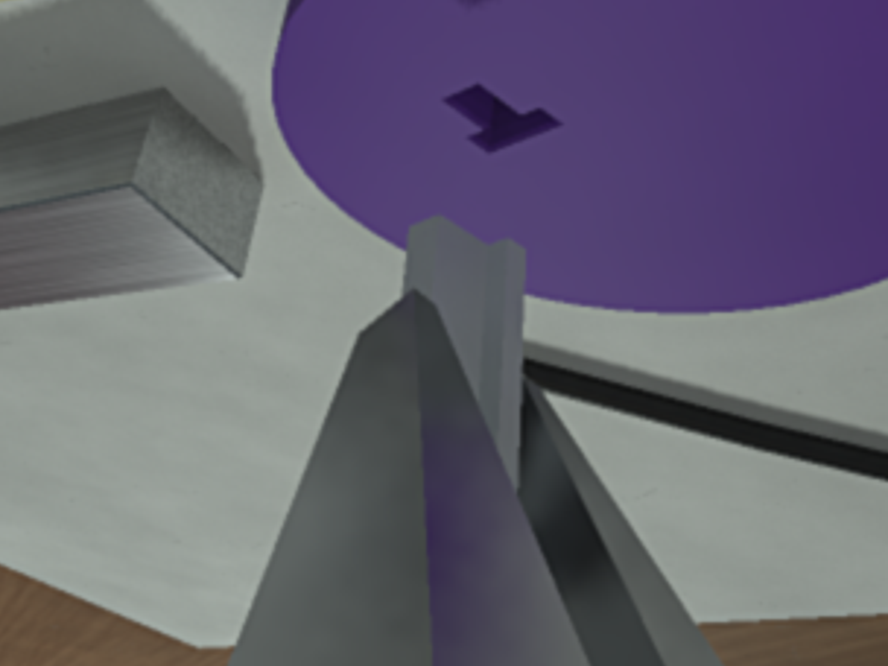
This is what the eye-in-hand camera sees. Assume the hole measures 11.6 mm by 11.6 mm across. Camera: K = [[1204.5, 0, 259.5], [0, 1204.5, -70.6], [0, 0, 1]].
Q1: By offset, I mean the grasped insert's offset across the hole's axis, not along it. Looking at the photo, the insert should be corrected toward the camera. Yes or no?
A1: No
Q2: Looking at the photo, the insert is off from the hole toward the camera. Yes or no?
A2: Yes
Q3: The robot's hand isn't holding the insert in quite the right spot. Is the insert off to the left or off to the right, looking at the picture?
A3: It's off to the left.
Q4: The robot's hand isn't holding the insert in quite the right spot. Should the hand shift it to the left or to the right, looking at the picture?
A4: It should shift it to the right.
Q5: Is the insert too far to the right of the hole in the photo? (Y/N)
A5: N
